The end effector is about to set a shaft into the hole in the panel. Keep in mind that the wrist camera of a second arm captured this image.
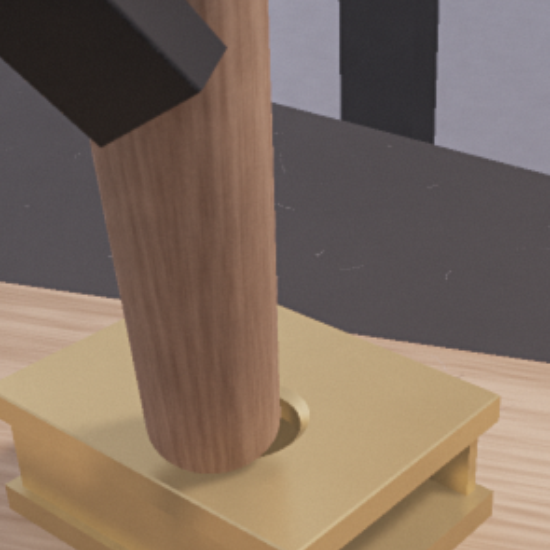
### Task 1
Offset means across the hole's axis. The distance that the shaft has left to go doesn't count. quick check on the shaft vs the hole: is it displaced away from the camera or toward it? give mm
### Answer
toward the camera, 8.5 mm
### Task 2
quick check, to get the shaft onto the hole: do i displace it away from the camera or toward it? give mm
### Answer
away from the camera, 8.5 mm
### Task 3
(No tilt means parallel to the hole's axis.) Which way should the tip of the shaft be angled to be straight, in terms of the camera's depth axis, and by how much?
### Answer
Toward the camera, 21.2°
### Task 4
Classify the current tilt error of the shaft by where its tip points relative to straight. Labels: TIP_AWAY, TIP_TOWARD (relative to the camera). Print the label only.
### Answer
TIP_AWAY
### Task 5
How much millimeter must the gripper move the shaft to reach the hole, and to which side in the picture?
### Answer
4.2 mm to the right
